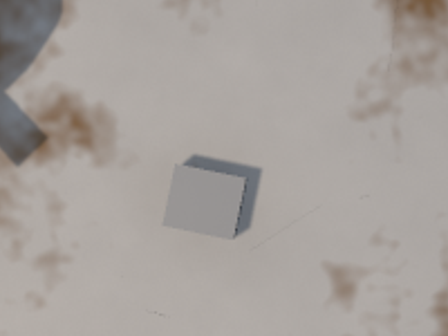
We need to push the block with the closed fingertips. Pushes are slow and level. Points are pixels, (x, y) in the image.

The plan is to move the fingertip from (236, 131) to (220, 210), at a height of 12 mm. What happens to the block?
It slides, and turns clockwise by about 40° (seen from above).
